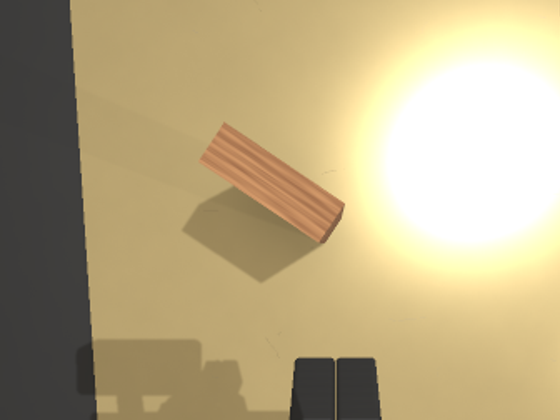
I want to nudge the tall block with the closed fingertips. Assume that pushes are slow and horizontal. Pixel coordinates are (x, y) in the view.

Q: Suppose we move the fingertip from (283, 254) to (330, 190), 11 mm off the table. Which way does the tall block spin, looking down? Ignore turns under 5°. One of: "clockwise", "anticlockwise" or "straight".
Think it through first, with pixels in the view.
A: In the view, it goes mostly up.
The center of mass is at (286, 197). Projected to the push's height, it's at (294, 204).
The push's line passes right of the center of mass.
Pushing up, right of the center of mass, turns it counterclockwise.
Answer: anticlockwise
